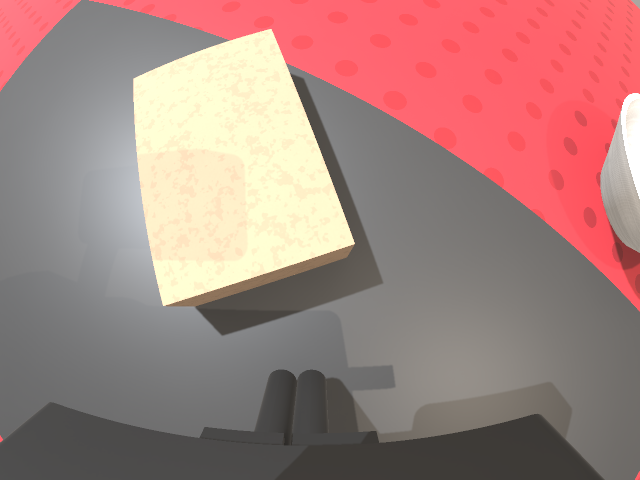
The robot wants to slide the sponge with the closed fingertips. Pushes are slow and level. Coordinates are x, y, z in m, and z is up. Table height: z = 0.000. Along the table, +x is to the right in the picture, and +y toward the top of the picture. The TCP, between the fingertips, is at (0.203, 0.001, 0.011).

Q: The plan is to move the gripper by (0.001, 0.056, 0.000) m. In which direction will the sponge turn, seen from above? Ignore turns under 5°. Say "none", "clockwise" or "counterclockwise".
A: counterclockwise
